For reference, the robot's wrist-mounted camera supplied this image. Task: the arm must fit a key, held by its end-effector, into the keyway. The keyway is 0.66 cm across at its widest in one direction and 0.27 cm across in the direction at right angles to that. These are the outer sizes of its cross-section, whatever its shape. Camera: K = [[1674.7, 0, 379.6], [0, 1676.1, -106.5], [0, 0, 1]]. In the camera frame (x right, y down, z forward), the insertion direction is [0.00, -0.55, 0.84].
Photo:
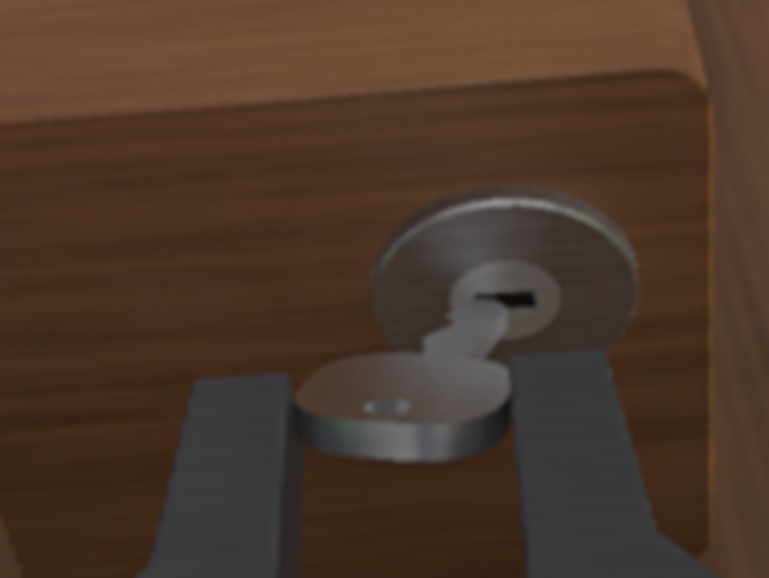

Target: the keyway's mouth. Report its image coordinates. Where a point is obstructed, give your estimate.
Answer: [505, 300]

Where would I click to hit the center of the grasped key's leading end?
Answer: [485, 308]

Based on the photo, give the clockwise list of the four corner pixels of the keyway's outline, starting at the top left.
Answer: [473, 294], [535, 289], [536, 307], [475, 311]

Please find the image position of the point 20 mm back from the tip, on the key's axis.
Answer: [438, 364]

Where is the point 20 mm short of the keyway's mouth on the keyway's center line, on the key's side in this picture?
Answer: [518, 453]

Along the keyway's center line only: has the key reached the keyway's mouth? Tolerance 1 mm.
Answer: Yes

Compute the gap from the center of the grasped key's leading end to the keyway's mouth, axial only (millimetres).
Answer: 0.9

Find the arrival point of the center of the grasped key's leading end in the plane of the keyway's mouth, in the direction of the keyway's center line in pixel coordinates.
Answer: [485, 302]

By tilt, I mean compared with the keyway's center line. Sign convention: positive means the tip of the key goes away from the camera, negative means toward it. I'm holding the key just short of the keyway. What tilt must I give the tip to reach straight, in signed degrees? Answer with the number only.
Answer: -32.4

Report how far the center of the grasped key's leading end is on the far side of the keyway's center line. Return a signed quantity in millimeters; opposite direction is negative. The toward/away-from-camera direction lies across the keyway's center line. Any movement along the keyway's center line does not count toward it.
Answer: 0.0

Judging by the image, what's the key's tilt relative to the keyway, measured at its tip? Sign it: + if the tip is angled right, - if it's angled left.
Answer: 14.0°

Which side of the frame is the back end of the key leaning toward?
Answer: Left

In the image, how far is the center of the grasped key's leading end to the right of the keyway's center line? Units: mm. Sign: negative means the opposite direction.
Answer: -2.2

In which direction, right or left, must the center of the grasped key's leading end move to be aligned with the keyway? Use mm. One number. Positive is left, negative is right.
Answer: -2.2
